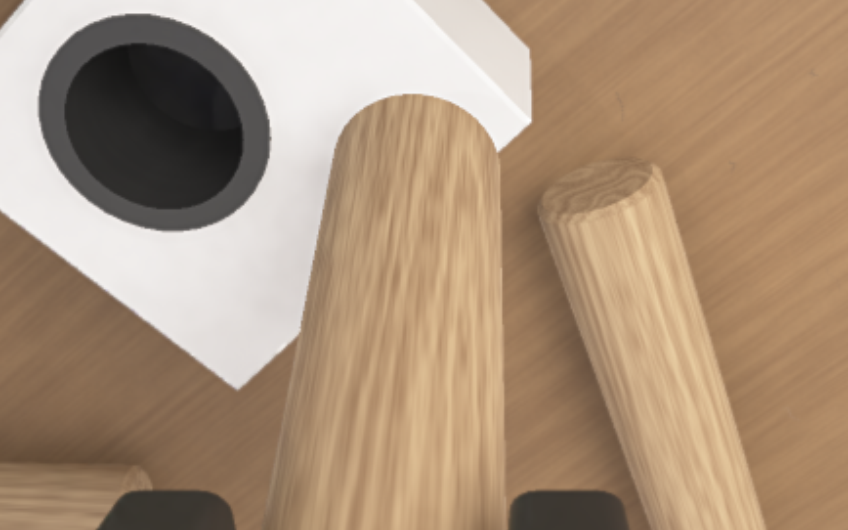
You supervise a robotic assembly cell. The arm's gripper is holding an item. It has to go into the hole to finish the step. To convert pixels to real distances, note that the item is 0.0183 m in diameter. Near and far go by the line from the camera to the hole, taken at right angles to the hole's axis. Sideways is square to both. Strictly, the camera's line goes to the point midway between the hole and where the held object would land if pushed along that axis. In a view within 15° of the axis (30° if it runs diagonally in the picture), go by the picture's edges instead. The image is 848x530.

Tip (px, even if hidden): (417, 165)
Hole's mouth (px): (155, 129)
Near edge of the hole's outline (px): (183, 53)
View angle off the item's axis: 30°
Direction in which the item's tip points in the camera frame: [-0.07, -0.65, 0.76]
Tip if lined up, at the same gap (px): (135, 157)
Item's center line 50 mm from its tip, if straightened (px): (372, 414)
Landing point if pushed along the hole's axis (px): (422, 137)
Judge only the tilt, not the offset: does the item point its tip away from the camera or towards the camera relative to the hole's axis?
Towards
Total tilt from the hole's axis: 8°
